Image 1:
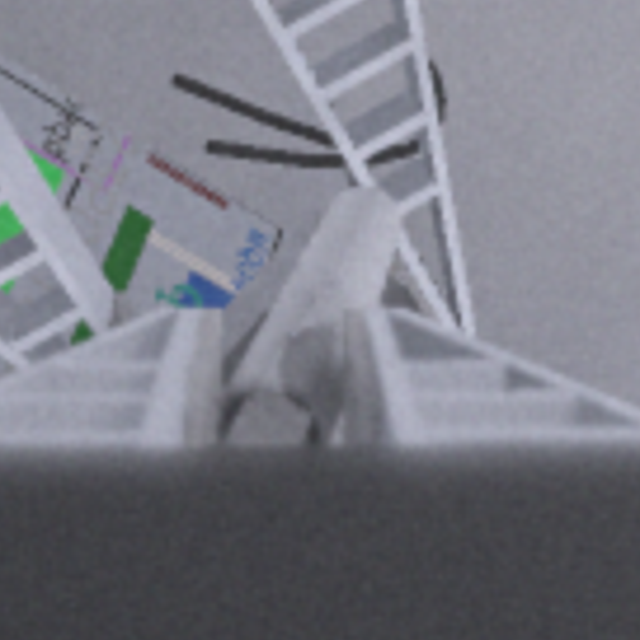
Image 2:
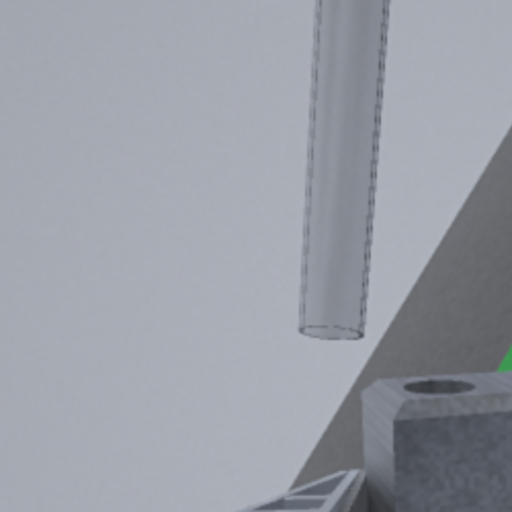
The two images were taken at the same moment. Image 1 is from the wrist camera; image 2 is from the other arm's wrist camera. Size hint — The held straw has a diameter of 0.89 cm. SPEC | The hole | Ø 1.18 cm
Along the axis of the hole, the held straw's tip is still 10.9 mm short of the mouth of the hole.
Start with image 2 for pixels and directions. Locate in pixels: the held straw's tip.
x=331, y=332
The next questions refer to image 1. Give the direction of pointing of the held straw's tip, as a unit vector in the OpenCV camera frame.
[0.07, -0.18, 0.98]
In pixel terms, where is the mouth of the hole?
x=325, y=369
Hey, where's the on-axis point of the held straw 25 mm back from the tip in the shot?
x=343, y=269
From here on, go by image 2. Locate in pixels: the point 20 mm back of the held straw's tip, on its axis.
x=341, y=182
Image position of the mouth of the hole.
x=439, y=386
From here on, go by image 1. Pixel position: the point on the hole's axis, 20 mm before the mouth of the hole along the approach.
x=329, y=418
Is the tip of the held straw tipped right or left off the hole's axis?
Right
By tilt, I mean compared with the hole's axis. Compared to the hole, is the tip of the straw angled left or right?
Right.
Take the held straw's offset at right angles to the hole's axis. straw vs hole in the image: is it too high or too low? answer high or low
high
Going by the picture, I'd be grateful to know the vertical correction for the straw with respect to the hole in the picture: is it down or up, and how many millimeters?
Down, 21.1 mm
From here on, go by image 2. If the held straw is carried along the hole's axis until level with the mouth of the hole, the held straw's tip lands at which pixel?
x=334, y=409
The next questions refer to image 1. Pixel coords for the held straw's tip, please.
x=364, y=222
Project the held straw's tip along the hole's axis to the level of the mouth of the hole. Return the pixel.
x=360, y=205
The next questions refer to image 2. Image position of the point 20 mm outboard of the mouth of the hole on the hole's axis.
x=438, y=261
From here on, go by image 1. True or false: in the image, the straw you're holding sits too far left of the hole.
False
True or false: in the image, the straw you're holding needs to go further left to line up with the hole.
True
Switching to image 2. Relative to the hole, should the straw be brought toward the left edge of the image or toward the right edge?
It should be brought toward the right edge.
